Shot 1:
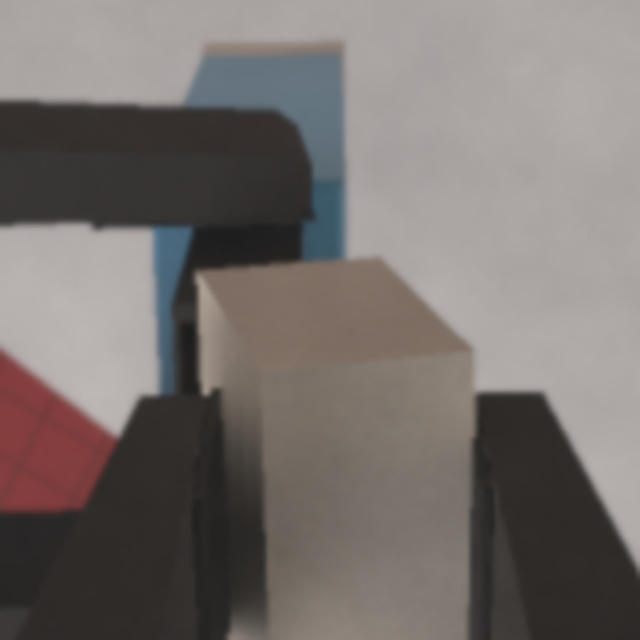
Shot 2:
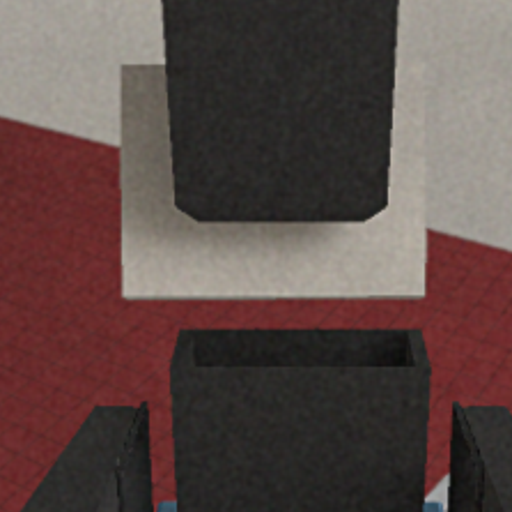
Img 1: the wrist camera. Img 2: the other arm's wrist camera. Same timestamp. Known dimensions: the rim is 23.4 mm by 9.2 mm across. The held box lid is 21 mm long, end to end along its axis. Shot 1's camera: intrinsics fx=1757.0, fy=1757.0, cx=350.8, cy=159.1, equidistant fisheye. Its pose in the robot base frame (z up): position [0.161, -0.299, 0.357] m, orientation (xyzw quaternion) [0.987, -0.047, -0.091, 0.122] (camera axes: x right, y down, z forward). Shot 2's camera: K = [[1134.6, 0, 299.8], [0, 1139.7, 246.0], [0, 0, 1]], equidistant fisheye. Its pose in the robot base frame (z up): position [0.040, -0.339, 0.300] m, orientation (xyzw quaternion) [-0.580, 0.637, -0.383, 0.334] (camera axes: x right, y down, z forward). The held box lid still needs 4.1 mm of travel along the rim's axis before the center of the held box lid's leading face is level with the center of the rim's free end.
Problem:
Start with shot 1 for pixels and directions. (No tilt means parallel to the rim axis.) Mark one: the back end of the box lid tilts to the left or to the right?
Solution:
right
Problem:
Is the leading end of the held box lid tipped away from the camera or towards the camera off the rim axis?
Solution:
Away
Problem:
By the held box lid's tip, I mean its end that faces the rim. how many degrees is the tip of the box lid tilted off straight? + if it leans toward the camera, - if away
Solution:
-2°
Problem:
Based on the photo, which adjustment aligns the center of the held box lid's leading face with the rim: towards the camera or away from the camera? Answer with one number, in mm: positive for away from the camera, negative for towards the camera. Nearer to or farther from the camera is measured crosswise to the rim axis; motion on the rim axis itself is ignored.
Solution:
3
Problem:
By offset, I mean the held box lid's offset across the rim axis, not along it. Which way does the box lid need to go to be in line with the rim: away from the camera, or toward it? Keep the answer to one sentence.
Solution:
It needs to go away from the camera.
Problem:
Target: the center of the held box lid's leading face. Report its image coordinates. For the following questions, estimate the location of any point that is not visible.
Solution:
(292, 444)
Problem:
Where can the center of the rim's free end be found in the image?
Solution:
(239, 453)
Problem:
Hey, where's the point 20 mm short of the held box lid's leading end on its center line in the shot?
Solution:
(367, 563)
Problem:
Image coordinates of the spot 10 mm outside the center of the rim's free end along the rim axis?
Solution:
(232, 509)
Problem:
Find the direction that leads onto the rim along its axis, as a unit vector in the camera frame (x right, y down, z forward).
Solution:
[-0.01, -0.23, 0.97]
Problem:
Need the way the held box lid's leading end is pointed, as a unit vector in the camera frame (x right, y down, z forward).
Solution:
[-0.26, -0.22, 0.94]
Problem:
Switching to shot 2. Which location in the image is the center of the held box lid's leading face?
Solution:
(275, 291)
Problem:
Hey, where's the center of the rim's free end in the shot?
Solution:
(300, 348)
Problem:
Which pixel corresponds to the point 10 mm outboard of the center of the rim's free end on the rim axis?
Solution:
(300, 245)
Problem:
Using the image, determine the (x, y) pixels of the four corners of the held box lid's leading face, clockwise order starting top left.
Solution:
(122, 299), (142, 284), (411, 283), (425, 298)
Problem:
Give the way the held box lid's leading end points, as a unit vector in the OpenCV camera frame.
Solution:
[0.01, 1.00, 0.08]
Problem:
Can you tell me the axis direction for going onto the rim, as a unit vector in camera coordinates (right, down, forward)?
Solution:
[0.00, 0.95, 0.32]
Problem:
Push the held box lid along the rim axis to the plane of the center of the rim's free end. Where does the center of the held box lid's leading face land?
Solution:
(275, 330)
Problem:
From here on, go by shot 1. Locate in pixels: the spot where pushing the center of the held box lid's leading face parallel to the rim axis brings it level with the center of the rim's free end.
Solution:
(293, 423)
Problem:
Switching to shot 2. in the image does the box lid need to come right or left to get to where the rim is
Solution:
right
